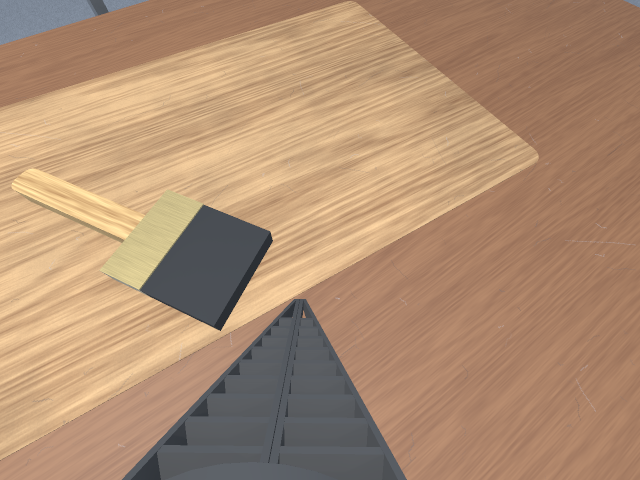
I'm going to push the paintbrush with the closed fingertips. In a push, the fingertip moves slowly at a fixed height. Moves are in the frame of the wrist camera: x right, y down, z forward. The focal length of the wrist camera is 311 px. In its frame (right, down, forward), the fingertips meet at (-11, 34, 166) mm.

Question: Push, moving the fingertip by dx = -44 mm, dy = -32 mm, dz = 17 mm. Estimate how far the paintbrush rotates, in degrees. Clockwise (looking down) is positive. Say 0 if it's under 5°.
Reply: -7

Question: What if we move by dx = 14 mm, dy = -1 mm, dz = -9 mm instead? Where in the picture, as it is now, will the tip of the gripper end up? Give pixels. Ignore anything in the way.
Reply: (327, 304)
